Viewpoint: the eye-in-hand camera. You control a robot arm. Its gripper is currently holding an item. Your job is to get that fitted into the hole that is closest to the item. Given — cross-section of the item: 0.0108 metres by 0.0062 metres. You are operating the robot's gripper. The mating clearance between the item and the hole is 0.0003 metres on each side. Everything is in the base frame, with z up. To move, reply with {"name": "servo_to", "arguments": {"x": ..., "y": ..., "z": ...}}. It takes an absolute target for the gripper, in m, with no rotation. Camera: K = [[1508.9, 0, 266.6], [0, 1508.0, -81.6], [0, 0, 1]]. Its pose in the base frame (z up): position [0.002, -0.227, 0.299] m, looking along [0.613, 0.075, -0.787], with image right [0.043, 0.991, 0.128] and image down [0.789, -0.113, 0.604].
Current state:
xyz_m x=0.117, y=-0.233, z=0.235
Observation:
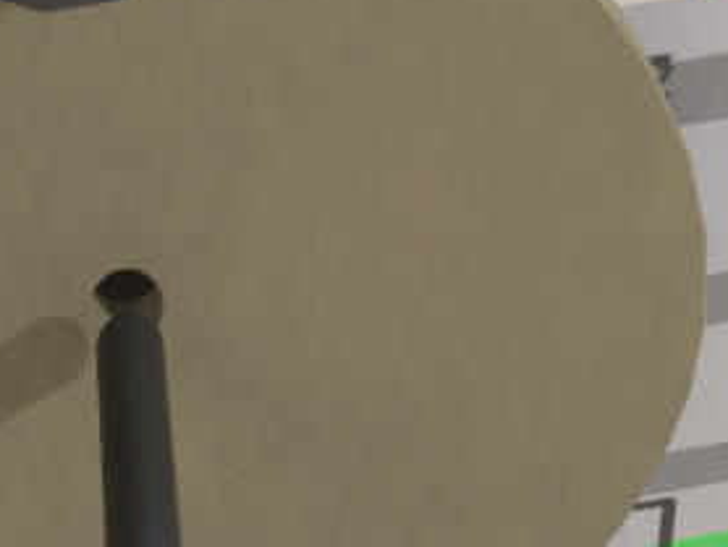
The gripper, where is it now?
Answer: x=0.117, y=-0.233, z=0.235
